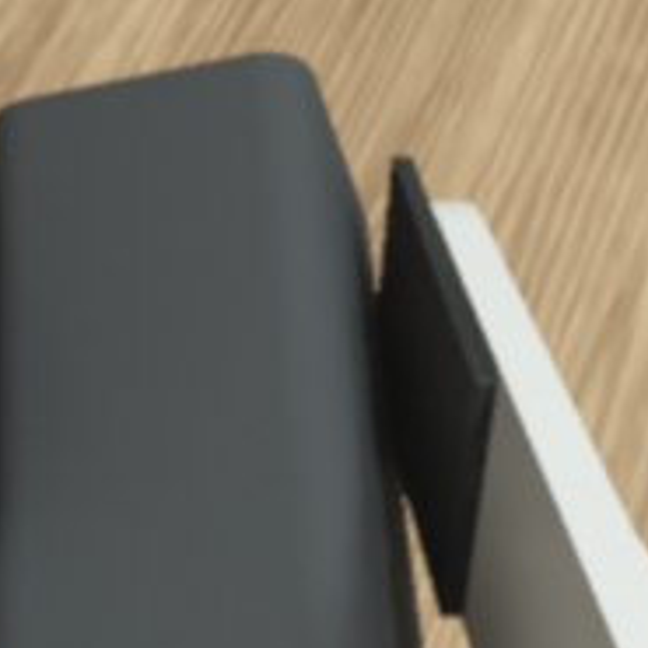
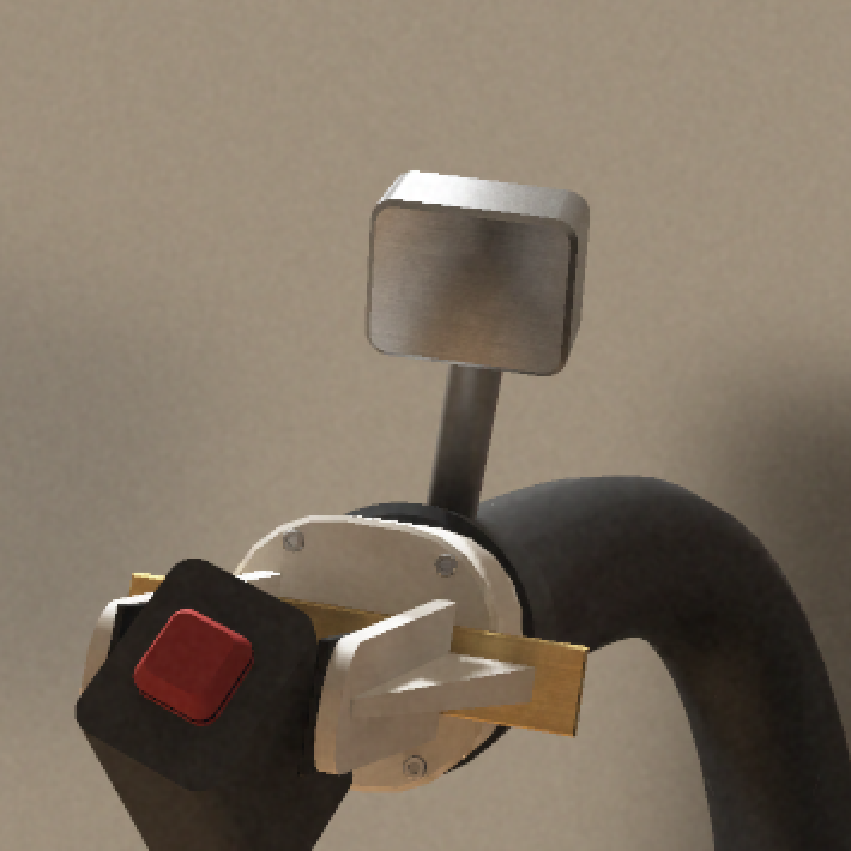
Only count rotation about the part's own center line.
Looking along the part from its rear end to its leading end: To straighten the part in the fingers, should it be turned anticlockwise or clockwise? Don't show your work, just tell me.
clockwise

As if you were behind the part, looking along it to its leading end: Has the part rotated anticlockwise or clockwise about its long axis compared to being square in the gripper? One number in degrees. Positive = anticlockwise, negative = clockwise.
19

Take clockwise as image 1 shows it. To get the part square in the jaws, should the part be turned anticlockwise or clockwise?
clockwise
